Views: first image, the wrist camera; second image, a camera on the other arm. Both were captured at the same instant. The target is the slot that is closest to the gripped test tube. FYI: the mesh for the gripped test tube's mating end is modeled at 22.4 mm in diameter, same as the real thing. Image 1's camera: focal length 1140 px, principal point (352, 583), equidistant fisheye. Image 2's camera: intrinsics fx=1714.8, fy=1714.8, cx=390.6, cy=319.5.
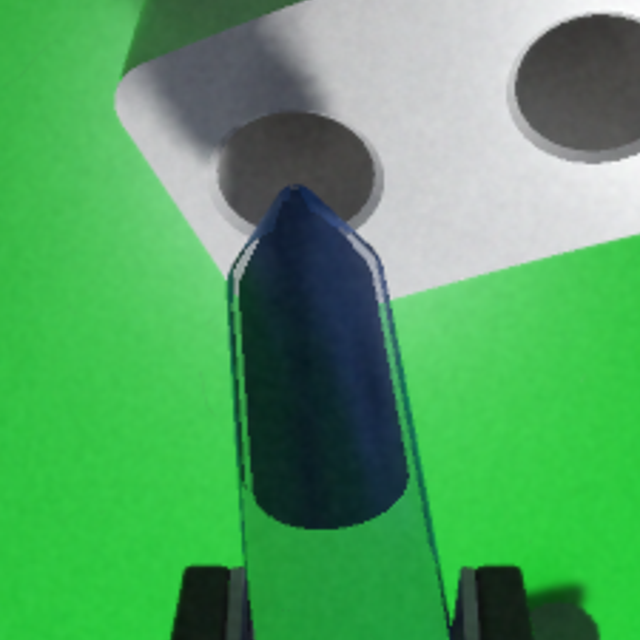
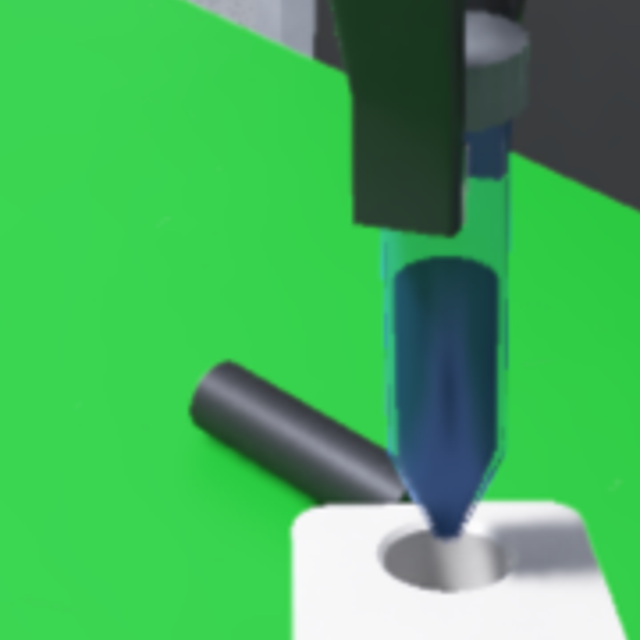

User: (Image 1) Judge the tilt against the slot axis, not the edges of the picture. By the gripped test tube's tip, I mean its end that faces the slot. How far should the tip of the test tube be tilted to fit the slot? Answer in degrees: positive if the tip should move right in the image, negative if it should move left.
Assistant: +6°
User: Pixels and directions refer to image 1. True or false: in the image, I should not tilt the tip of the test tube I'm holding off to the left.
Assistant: True
